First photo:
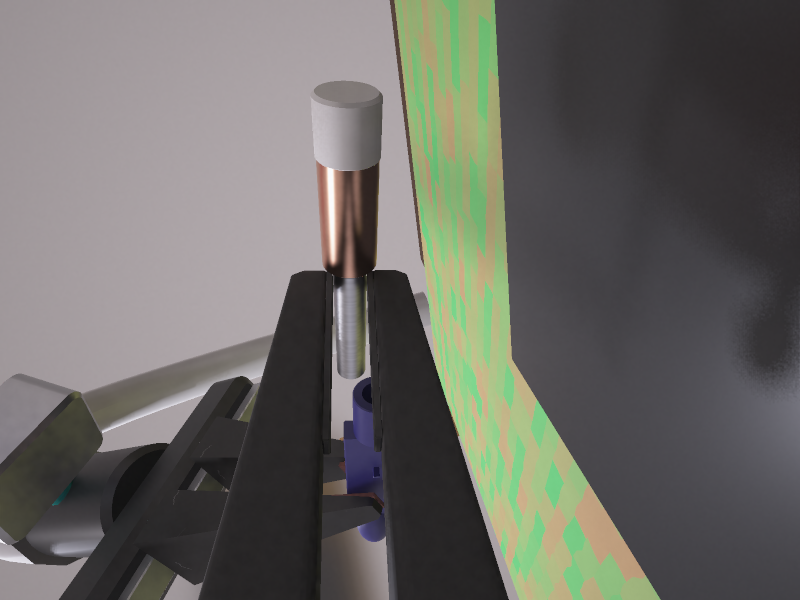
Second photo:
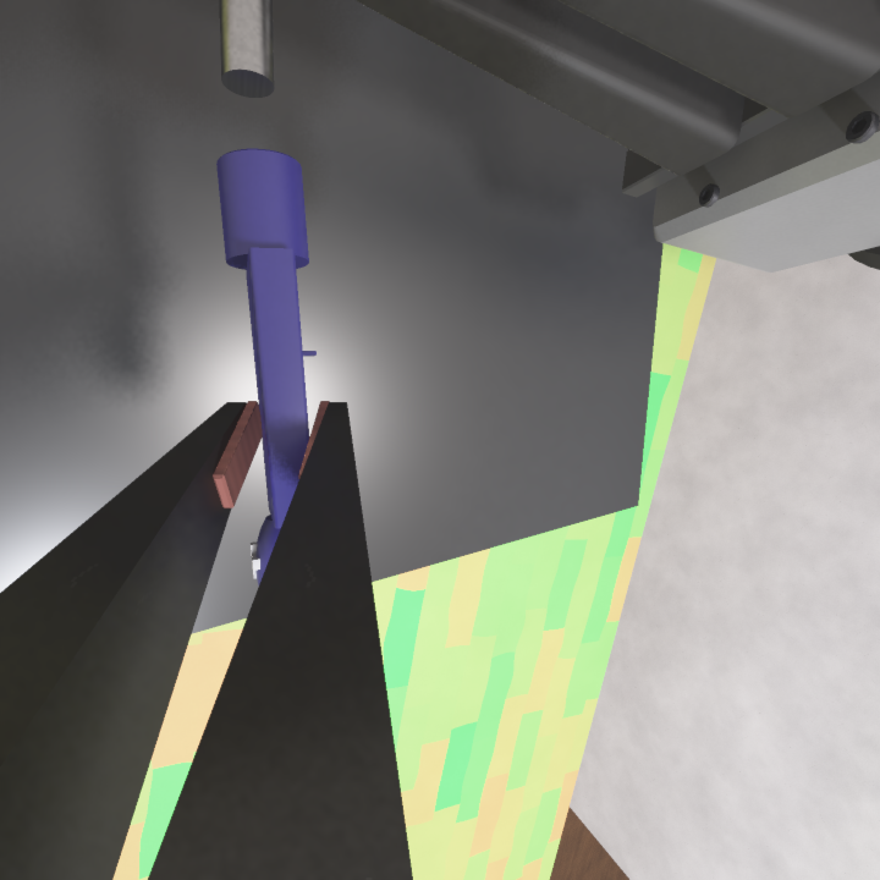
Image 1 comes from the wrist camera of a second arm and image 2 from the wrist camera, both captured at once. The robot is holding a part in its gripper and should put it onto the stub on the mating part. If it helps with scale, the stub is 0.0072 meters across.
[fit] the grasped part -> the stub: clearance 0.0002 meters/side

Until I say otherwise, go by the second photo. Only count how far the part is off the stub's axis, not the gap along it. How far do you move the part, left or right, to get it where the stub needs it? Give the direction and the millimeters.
1 mm left

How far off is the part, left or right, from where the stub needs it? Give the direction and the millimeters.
1 mm right

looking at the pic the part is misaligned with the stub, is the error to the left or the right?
to the right

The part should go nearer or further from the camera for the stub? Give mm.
Nearer, 7 mm.

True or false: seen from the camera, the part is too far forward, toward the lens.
False

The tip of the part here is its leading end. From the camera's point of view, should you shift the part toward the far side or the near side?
The near side

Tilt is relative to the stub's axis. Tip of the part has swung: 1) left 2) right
1

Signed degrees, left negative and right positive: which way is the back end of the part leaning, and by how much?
+4°
